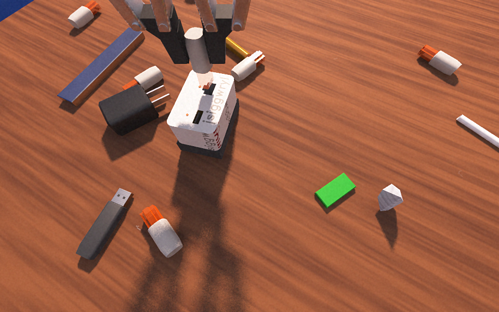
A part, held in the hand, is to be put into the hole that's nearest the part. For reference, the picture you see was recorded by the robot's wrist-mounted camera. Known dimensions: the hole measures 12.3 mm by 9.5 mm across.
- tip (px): x=207, y=83
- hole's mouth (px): x=209, y=88
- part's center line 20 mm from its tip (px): x=201, y=61
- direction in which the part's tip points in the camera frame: [0.03, 0.52, 0.85]
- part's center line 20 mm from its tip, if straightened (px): x=201, y=63
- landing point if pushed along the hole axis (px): x=209, y=90

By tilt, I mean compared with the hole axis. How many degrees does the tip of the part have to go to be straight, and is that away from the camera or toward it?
7°, away from the camera

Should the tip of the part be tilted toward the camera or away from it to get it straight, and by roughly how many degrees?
Away from the camera, 7°

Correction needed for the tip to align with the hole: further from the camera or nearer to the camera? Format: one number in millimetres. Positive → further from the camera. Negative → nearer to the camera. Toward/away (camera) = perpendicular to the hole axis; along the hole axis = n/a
+1.5

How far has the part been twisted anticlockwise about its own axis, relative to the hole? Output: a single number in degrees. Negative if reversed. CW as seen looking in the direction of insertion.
-3
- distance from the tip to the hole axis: 1.7 mm
